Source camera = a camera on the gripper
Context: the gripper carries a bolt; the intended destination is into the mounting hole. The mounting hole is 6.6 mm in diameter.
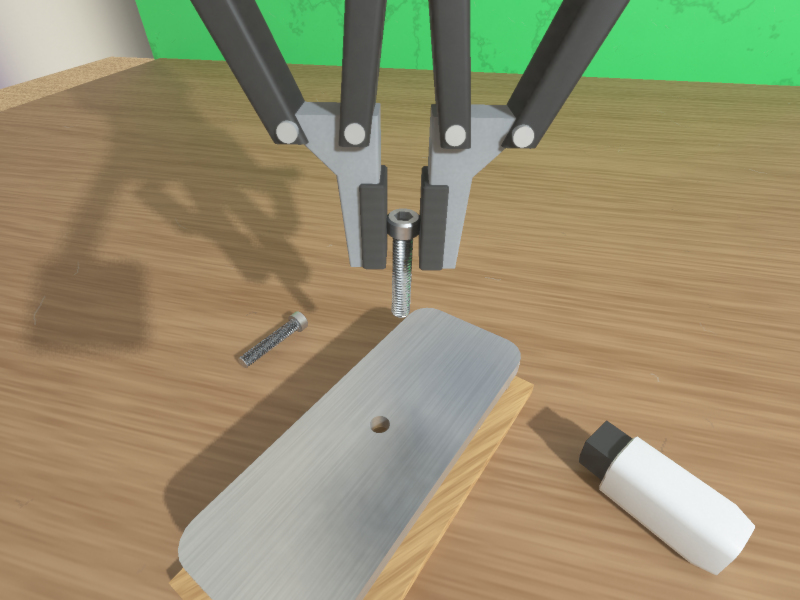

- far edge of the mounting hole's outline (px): (379, 415)
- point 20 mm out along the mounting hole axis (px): (376, 383)
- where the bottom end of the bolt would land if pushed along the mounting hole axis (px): (401, 368)
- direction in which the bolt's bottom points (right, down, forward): [-0.02, 0.74, 0.67]
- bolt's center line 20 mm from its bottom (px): (402, 262)

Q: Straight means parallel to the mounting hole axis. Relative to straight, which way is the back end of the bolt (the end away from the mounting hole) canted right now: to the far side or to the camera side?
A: Camera side

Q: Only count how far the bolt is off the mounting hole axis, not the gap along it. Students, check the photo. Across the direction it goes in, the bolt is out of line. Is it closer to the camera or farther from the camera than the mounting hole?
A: Farther

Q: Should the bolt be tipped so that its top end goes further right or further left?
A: left

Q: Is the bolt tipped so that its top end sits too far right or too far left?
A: right
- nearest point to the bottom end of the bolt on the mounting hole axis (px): (375, 367)
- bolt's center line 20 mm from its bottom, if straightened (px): (399, 260)
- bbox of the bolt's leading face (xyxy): [391, 305, 409, 318]
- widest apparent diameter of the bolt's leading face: 18 px
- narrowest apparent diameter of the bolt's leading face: 12 px
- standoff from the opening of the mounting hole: 27 mm
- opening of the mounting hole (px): (379, 424)
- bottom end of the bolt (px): (400, 311)
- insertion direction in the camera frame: [0.02, 0.77, 0.63]
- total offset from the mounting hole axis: 25 mm
